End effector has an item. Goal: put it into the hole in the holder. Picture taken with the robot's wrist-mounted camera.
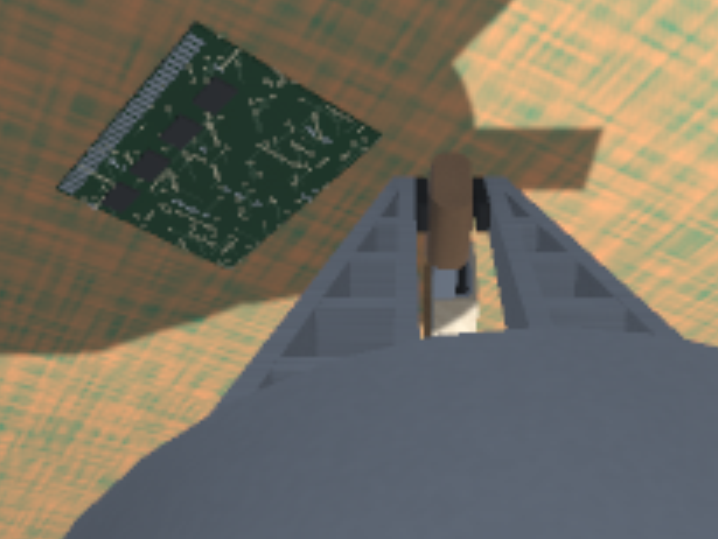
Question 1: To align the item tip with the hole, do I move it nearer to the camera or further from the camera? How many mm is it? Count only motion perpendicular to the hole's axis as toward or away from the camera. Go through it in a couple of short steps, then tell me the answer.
Tip at [443, 275], hole at [455, 269]
Gap along the axis ≈ 2.7 mm
Pushed straight in, it lands at [442, 283]
Its miss has a component of 14.8 px nearer to the camera
Scale that way ≈ 3.77 px/mm
Offset = 14.8 / 3.77 = 3.9 mm
Answer: Further, 3.9 mm
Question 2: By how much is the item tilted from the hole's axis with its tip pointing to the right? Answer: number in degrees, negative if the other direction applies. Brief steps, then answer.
Tip at [443, 275]
20 mm back along its center line: [448, 213]
If it were straight, that would be at [446, 212]
The difference has a component of 2.9 px to the right
At about 5.18 px/mm, that's 2.9 / 5.18 = 0.6 mm
Its back end leans asin(0.6 / 20) = 2° that way, so its tip points to the left
Answer: -2
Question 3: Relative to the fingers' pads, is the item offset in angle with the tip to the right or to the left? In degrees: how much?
Left, 2 degrees
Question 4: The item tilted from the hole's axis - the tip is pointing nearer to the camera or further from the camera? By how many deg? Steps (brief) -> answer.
If it were straight, the item would be seen about 37° from end-on
It's seen about 37° from end-on
Its back end leans 37 - 37 = 0°
Answer: 0 degrees
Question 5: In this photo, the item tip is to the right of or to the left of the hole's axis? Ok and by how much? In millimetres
Left, 2.5 mm
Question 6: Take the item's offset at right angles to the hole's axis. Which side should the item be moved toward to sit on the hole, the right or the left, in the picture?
right
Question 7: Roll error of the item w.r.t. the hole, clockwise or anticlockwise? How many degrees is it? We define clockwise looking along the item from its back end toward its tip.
0 degrees
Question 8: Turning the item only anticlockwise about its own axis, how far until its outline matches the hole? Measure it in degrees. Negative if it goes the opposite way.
0
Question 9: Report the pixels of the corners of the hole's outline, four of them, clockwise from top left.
[442, 246], [465, 246], [468, 293], [443, 293]
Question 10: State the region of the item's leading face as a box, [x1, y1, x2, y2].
[431, 252, 454, 299]
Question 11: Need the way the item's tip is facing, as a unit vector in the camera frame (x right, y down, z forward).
[-0.03, 0.70, 0.72]
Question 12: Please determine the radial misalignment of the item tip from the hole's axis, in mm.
4.6 mm
